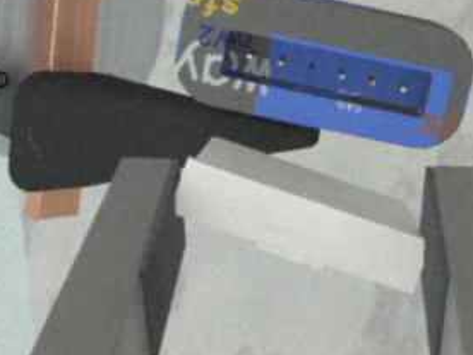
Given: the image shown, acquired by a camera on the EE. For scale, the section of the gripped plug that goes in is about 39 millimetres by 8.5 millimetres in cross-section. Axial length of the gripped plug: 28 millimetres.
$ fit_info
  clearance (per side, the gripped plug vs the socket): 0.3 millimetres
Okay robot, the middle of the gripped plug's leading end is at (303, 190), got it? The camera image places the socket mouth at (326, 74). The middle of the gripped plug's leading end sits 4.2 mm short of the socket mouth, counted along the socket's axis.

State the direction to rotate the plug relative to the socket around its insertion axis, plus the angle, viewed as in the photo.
counterclockwise, 8°
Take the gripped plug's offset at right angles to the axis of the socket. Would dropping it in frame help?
No
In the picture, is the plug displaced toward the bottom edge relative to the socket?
Yes
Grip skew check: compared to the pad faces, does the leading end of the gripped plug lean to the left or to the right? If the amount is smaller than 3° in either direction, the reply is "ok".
ok
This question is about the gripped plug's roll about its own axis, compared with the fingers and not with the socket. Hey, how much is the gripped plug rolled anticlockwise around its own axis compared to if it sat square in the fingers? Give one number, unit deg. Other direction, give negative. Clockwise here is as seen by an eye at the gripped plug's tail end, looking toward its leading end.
-18
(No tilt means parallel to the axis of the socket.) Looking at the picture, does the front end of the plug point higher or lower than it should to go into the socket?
lower
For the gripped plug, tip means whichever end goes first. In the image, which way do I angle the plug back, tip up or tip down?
Tip up
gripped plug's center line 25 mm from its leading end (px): (302, 222)
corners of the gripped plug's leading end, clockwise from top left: (212, 135), (408, 202), (392, 243), (198, 177)
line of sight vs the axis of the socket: 7°
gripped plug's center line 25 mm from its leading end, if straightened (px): (298, 230)
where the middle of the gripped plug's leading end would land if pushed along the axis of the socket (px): (304, 184)
